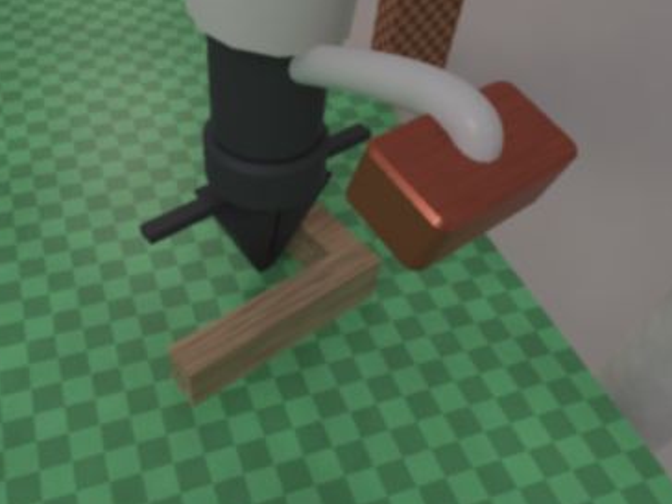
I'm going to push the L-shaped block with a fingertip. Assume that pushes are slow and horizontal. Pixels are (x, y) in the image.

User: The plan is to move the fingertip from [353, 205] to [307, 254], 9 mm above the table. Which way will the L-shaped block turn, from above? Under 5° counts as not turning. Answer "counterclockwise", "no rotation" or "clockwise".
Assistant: no rotation
